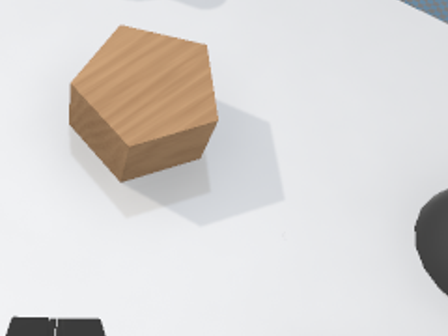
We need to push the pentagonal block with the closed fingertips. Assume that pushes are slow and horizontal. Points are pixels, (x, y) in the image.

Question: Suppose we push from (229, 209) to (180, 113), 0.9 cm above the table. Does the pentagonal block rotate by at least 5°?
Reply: Yes.
